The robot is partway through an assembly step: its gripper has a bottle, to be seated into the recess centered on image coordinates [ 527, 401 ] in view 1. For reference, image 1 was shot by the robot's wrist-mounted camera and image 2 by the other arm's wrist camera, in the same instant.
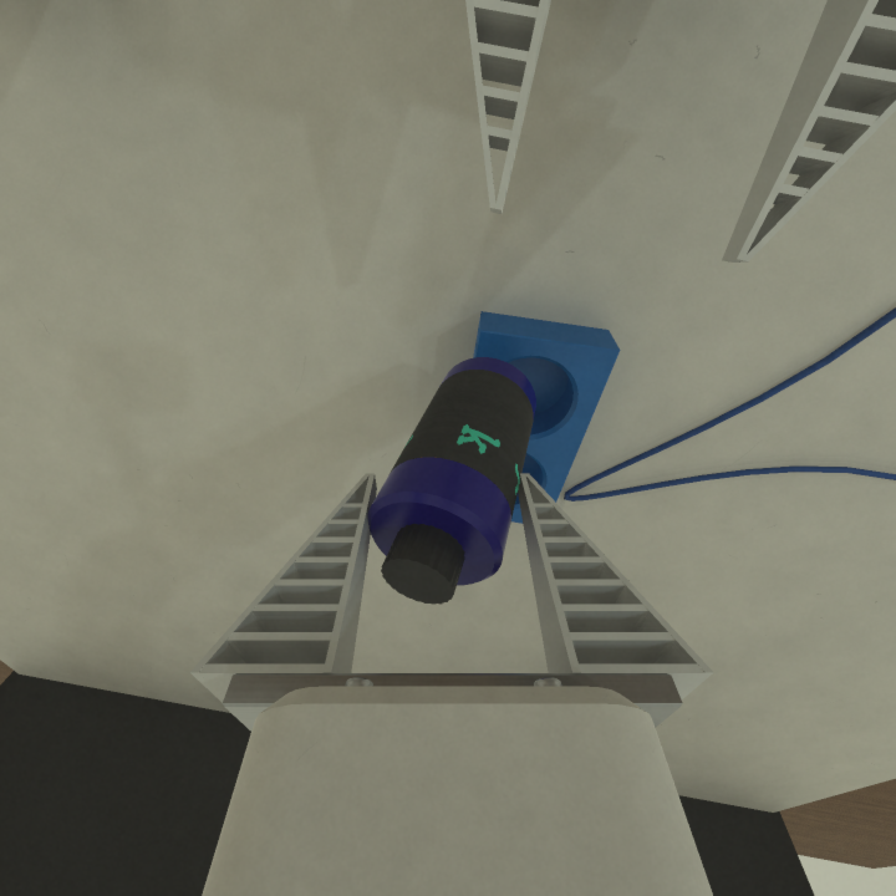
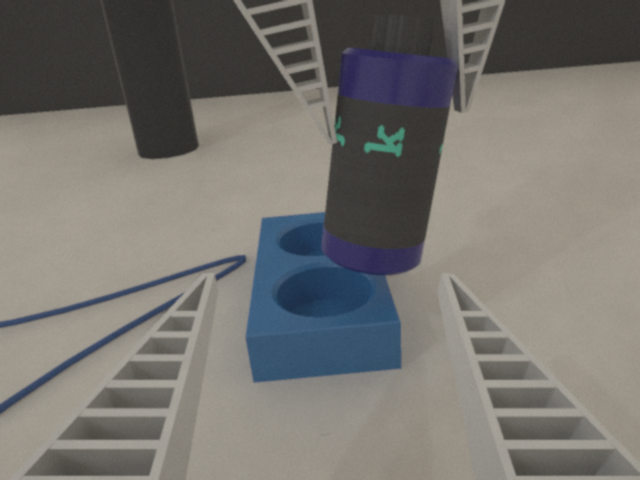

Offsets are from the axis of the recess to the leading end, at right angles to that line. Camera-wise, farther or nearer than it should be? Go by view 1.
Nearer
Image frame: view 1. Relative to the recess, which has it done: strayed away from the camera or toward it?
toward
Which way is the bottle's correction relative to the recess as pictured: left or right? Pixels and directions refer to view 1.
Right
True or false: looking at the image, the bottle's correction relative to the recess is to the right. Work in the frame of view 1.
True
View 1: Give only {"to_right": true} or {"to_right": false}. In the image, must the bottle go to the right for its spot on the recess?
{"to_right": true}
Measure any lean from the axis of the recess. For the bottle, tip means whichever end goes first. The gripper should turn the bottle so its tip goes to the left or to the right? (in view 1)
So the tip goes to the left.
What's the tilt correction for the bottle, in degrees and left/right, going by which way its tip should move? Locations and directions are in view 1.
11° left
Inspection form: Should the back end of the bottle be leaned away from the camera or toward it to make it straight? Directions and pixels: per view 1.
The back end should be leaned 2° toward the camera.
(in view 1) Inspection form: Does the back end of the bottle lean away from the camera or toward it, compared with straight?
The back end leans 2° away from the camera.
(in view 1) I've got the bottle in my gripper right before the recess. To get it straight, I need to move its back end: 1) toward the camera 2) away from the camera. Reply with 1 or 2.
1
